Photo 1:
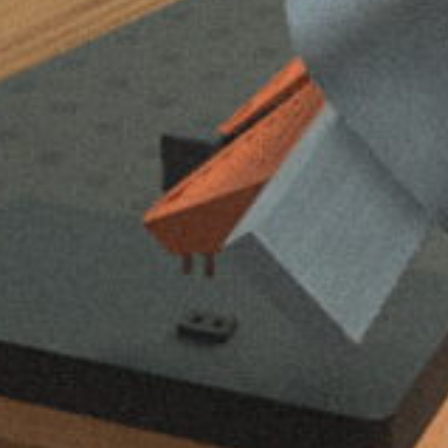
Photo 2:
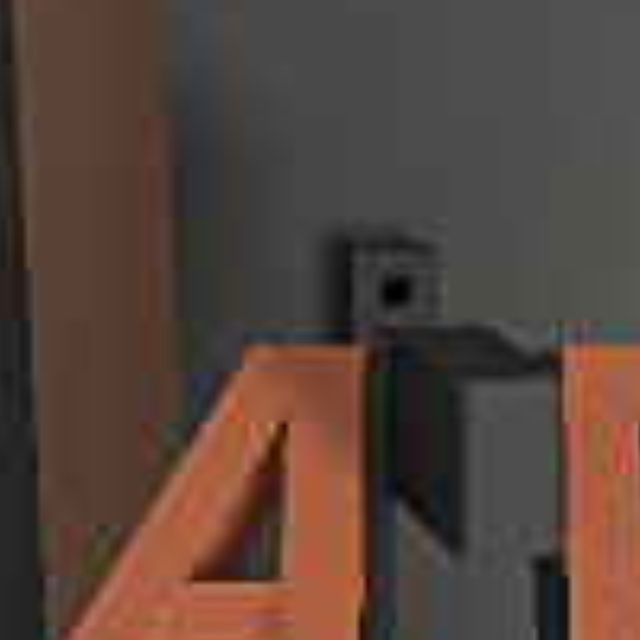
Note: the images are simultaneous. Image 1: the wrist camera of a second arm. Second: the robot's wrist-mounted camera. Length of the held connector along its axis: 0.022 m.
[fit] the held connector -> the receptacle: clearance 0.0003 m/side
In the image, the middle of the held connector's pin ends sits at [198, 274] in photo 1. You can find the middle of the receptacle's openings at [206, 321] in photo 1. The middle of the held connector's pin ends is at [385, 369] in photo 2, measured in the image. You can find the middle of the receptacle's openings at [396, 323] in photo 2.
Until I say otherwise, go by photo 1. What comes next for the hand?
Swing the held connector's rear end 5.1° left and 8.1° towards the camera, pivoting on its leading end. Move the held connector 1.5 mm away from the camera. Then slide it straight in.
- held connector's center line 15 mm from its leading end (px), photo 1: [194, 177]
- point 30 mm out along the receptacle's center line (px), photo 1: [182, 141]
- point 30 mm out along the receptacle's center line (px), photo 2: [460, 456]
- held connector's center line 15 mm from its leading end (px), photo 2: [469, 435]
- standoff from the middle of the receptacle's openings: 9.1 mm
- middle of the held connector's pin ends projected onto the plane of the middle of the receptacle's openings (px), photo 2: [371, 335]
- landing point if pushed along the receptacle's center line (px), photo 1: [205, 327]
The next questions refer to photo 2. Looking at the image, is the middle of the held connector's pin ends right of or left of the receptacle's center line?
left
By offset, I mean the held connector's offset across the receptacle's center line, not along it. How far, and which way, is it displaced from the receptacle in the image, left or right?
1.4 mm left
